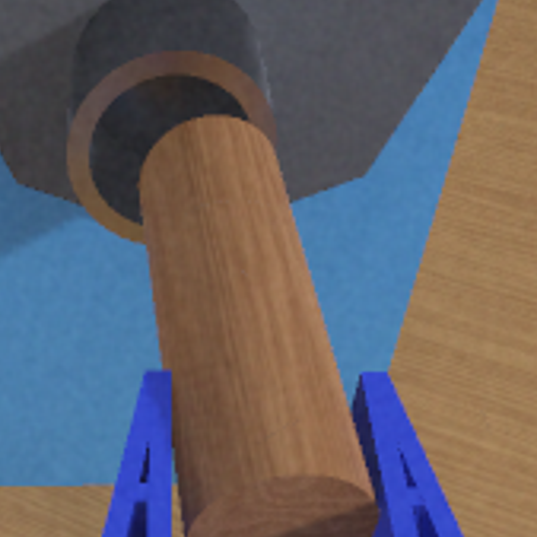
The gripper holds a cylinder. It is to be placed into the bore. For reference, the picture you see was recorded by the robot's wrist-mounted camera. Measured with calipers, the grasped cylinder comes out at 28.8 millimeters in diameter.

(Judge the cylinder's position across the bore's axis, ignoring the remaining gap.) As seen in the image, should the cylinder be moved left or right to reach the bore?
Left
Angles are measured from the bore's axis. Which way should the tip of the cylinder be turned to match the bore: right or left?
Right
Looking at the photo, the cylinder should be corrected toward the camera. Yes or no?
Yes
